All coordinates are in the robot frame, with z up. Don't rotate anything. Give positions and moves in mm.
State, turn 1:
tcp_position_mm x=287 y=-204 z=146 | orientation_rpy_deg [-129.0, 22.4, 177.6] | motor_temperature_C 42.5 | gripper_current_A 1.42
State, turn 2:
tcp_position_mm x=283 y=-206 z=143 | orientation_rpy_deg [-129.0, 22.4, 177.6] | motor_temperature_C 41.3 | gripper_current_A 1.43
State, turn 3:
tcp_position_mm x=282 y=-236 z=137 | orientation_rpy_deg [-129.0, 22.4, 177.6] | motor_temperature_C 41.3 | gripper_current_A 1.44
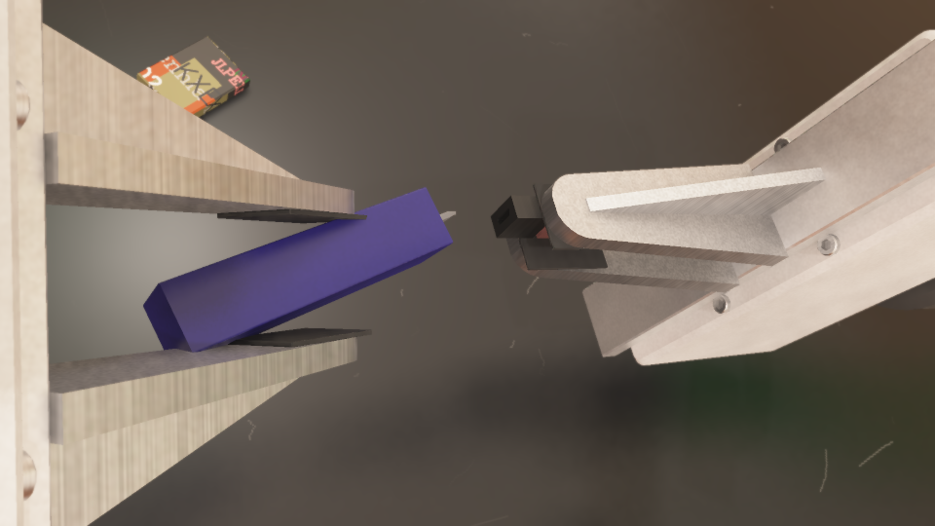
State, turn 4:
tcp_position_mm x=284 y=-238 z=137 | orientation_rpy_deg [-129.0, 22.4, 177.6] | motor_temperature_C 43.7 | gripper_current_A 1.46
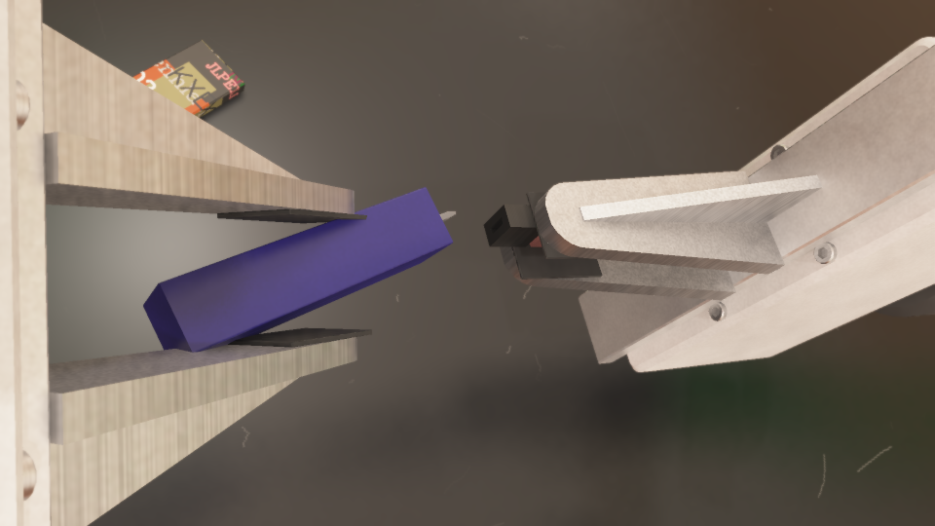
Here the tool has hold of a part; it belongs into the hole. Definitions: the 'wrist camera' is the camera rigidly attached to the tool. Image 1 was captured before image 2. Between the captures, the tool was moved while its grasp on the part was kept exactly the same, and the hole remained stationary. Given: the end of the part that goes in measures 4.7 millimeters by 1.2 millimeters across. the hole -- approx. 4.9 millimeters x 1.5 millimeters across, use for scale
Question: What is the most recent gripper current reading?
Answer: 1.46 A
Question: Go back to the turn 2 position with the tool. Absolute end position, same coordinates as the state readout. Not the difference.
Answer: x=283 y=-206 z=143
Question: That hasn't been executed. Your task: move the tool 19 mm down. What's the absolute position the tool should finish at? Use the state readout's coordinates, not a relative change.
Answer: x=284 y=-238 z=118
